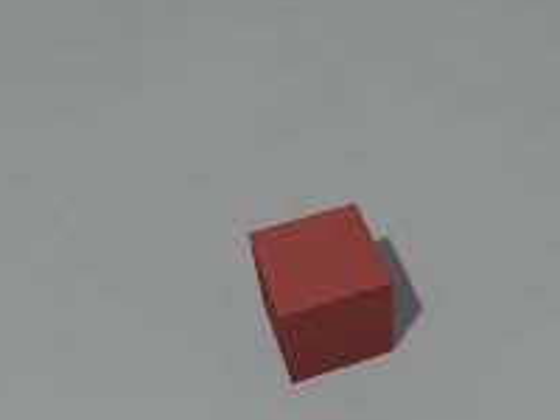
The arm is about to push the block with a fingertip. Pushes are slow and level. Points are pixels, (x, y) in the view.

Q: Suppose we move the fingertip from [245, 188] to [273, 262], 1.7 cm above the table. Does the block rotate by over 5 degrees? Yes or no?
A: Yes
